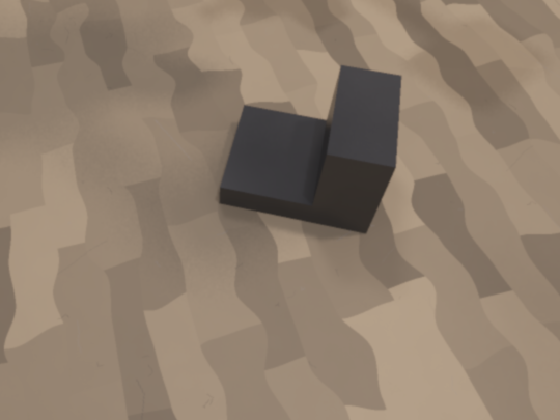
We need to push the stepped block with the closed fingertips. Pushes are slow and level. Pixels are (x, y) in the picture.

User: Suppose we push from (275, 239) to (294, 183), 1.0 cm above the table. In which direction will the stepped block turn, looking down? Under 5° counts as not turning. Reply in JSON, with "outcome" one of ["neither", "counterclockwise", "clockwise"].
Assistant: {"outcome": "clockwise"}
